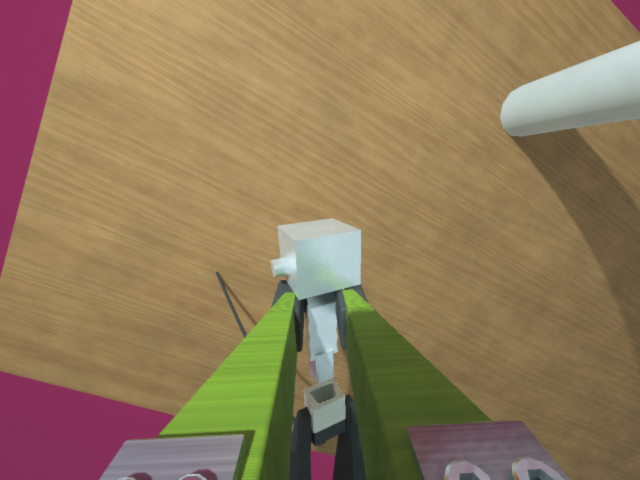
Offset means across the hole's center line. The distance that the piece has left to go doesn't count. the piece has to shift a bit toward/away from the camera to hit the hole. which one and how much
toward, 1.5 mm

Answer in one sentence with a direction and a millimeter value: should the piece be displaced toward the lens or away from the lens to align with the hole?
It should be displaced 1.5 mm toward the lens.
